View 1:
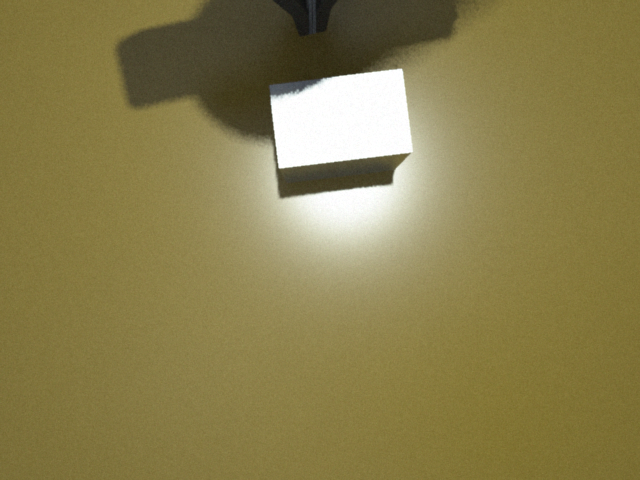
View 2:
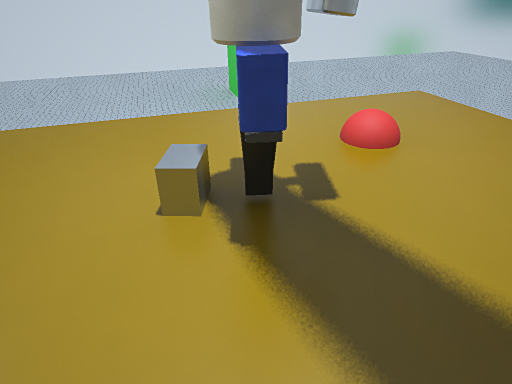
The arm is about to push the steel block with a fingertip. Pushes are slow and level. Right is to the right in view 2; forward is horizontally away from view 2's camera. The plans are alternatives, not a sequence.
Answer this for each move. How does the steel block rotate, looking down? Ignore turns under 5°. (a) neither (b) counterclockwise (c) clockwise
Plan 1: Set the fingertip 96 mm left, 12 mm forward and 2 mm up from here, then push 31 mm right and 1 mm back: c
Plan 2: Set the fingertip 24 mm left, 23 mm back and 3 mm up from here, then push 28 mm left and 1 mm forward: c
